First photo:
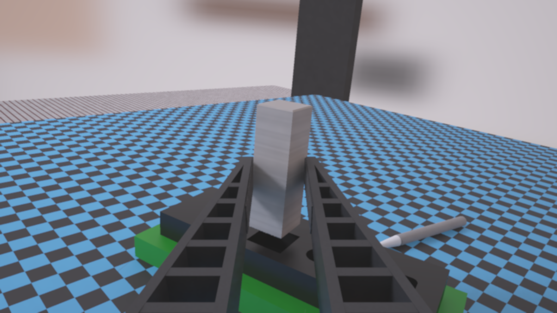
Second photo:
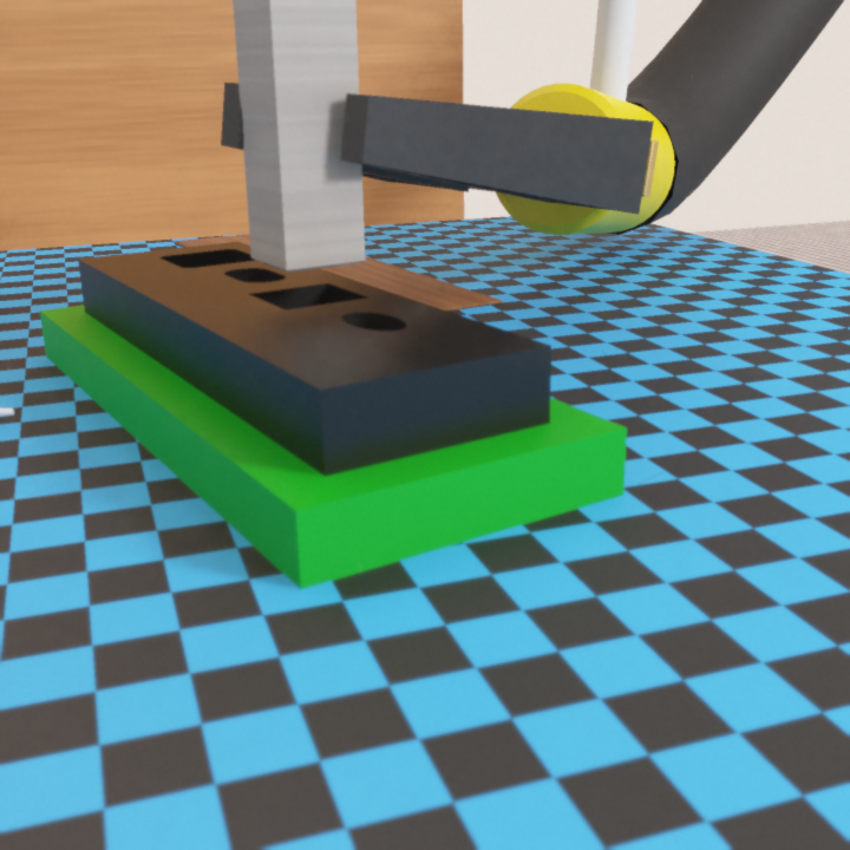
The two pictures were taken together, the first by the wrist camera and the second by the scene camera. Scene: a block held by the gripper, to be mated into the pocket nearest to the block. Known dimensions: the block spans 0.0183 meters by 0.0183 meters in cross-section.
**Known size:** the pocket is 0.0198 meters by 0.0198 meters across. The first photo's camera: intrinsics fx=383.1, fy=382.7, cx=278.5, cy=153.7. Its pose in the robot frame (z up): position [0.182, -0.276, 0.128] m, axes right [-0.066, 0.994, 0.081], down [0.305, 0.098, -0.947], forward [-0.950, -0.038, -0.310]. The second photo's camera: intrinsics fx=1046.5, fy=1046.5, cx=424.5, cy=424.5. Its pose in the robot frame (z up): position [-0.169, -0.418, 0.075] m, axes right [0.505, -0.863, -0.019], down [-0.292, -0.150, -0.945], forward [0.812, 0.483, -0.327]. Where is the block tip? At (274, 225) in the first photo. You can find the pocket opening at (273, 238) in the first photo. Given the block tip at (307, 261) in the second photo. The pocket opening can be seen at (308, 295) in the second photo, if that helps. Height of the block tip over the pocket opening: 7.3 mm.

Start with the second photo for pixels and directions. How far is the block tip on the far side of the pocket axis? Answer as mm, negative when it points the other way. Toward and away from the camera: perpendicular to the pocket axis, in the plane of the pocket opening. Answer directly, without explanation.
1
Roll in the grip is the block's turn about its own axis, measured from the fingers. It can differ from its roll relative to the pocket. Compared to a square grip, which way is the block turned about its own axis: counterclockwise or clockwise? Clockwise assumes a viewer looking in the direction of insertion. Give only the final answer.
clockwise
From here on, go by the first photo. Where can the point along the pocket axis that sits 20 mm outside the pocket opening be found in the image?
(276, 202)
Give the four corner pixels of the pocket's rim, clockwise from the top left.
(246, 239), (268, 224), (300, 236), (280, 253)
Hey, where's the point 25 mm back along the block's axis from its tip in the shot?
(278, 179)
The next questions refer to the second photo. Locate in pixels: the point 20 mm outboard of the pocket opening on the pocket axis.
(302, 202)
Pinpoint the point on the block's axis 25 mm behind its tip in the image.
(301, 142)
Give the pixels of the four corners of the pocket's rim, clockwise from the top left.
(247, 294), (328, 283), (369, 297), (285, 310)
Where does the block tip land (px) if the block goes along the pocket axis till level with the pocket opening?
(309, 295)
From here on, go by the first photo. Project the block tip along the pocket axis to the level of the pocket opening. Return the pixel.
(273, 238)
